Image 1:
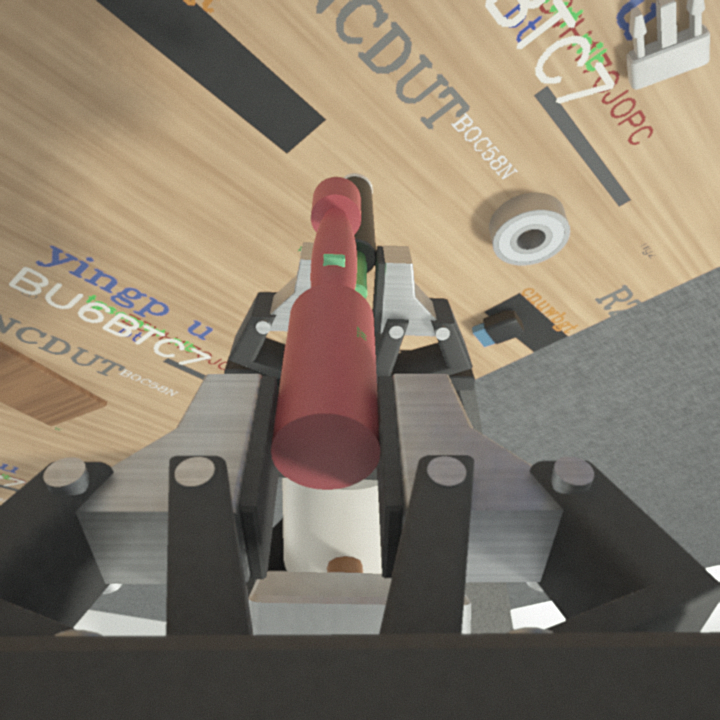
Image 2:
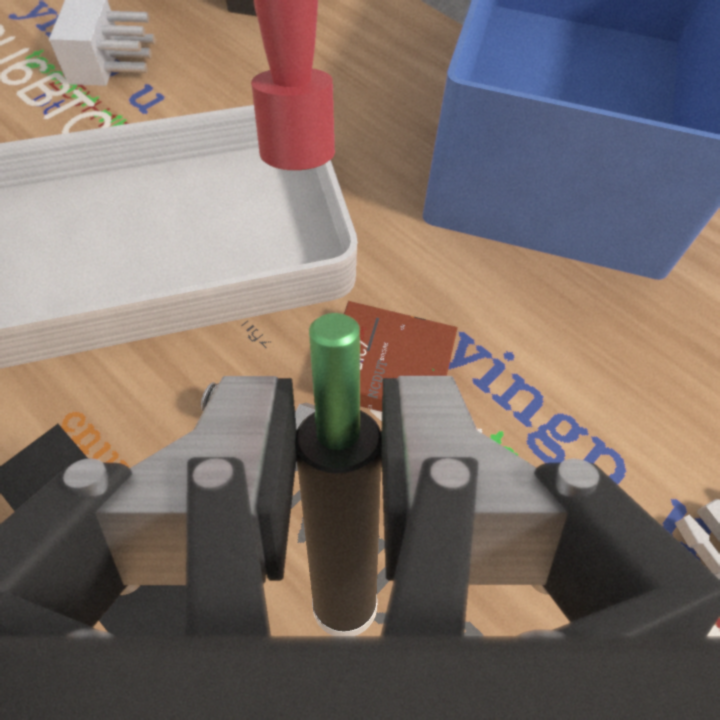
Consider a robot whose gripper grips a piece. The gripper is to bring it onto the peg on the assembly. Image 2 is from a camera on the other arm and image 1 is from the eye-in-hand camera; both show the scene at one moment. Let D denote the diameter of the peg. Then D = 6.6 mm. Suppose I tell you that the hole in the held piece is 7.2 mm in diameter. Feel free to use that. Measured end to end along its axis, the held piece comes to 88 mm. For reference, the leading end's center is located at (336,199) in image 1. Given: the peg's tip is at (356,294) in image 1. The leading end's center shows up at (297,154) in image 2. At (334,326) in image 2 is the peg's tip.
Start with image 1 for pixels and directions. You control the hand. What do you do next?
Shift the piece 6 mm right and 33 mm away from the camera. Then slide it straight on.
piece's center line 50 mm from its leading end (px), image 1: (332,307)
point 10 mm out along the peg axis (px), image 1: (356,313)
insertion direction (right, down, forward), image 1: [-0.01, -0.61, 0.79]
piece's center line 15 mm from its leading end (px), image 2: (290,53)
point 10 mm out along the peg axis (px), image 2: (331,261)
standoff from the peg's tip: 8 mm
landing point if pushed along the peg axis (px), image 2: (300,201)
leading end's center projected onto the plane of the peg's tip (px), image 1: (337,186)
